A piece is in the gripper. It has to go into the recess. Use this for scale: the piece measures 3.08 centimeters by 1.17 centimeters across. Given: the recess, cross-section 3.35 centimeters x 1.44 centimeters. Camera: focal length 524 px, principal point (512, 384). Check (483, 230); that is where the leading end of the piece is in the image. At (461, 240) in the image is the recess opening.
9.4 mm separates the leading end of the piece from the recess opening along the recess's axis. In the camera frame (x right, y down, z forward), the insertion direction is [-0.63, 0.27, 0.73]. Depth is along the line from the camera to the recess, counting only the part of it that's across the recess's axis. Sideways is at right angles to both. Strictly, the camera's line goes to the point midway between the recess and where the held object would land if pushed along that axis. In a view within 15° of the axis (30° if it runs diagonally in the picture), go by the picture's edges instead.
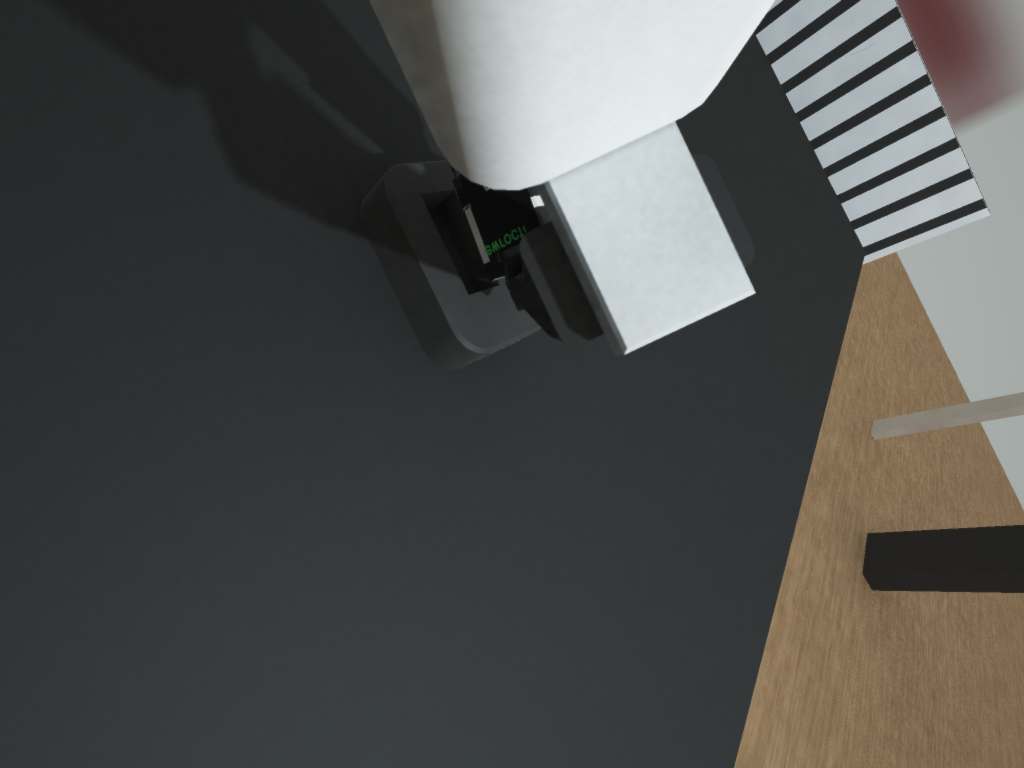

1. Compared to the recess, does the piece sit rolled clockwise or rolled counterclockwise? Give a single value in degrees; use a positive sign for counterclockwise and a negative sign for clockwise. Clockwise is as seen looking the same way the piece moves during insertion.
-2

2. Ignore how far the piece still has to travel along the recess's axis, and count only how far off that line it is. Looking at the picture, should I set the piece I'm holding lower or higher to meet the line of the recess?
higher

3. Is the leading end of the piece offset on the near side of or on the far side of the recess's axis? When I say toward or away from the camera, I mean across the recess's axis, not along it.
far side

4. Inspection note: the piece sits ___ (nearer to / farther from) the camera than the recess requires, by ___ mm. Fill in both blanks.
Farther from, 0.7 mm

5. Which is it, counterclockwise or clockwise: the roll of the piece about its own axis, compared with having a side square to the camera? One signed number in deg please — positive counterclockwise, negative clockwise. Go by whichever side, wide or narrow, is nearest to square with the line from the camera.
-16

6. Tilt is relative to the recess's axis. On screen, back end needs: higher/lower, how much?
Higher, 5°

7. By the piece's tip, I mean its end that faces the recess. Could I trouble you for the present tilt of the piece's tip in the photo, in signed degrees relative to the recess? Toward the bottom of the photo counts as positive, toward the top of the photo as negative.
-5°

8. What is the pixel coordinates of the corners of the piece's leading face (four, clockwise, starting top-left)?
(453, 183), (478, 181), (512, 273), (489, 279)

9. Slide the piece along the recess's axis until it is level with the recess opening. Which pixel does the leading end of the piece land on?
(466, 244)
